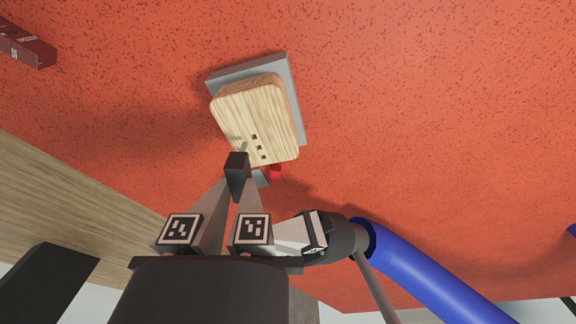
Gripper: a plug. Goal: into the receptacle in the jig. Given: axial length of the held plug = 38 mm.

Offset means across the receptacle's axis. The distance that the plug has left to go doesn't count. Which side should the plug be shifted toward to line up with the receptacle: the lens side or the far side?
the lens side
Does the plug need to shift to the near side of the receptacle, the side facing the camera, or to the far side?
near
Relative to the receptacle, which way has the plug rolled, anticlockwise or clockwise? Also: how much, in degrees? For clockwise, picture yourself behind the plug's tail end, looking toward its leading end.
clockwise, 15 degrees
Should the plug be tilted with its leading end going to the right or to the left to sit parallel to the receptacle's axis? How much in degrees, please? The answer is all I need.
left, 1 degree
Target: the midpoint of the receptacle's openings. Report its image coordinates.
[258, 147]
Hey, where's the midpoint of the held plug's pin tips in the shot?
[247, 154]
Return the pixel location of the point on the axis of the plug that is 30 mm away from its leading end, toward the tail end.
[240, 179]
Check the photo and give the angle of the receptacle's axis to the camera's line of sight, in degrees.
40 degrees
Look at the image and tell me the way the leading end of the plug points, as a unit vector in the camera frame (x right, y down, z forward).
[0.02, -0.66, 0.75]
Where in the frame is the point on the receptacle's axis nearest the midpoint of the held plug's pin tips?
[257, 154]
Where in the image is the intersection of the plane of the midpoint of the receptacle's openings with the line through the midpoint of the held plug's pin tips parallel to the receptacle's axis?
[248, 148]
